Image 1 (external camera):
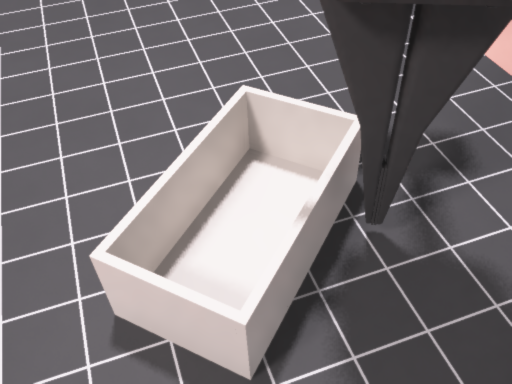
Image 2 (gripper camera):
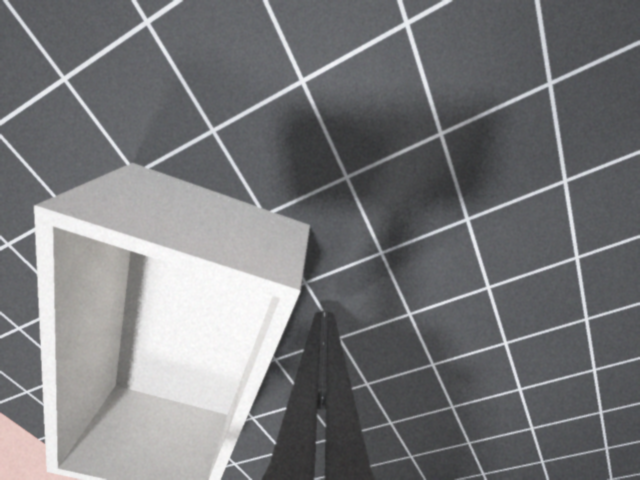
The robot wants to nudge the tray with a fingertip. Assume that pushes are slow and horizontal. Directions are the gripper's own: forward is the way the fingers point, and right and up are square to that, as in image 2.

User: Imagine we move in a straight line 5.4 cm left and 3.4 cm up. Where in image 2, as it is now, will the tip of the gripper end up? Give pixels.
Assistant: (172, 239)

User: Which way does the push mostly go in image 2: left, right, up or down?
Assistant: left

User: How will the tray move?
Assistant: It slides, and turns counterclockwise by about 40° (seen from above).

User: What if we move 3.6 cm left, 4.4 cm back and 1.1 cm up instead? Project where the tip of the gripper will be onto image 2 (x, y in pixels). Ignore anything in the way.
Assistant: (183, 398)

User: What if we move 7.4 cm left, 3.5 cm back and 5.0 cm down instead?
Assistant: (122, 478)

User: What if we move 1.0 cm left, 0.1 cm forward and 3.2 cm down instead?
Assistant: (300, 373)

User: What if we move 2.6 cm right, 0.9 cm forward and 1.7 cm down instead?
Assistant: (382, 337)
